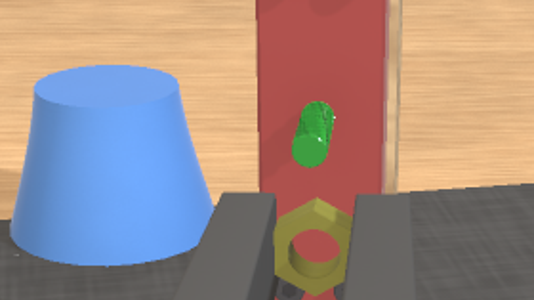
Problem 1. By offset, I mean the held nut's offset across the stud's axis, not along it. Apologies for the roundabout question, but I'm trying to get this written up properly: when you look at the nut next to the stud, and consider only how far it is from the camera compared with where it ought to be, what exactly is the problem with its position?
It's too close to the camera
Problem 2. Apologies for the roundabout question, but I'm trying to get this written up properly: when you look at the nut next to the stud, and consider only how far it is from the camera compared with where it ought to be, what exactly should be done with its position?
Move it farther from the camera
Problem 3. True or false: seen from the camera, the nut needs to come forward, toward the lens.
False
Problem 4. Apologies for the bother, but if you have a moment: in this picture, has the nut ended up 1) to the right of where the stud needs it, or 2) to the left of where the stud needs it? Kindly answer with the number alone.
1
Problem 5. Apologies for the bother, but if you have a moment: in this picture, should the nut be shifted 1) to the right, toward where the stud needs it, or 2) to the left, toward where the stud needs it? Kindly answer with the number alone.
2
